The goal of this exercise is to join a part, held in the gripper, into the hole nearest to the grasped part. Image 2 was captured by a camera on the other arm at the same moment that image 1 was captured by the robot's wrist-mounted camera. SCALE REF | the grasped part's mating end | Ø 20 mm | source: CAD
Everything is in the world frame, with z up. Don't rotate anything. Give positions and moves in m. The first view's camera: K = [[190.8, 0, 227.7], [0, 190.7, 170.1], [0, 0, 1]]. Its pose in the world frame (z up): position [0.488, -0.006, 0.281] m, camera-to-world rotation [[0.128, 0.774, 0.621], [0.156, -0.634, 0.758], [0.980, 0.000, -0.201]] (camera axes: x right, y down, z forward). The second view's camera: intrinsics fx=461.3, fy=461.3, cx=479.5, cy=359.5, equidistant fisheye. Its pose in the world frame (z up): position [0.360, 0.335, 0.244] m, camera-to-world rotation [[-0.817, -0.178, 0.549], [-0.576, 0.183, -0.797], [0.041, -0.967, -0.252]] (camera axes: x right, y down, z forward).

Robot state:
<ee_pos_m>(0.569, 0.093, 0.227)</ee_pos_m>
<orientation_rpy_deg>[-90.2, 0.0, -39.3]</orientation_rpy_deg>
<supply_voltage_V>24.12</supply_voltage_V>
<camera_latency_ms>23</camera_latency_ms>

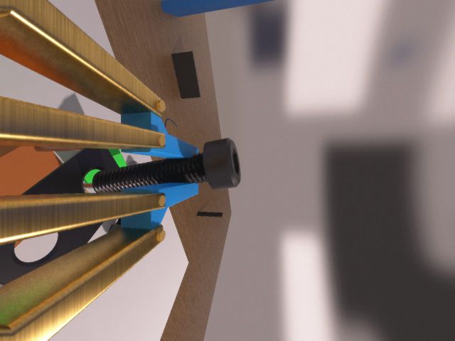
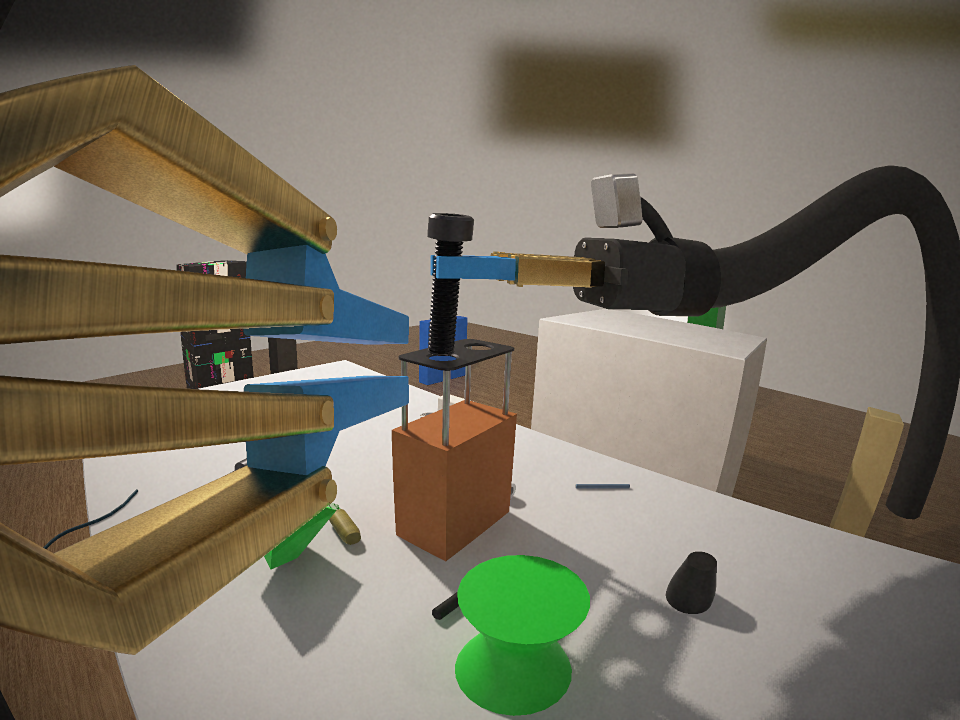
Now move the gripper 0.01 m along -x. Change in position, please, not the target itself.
(-0.010, 0.000, 0.000)
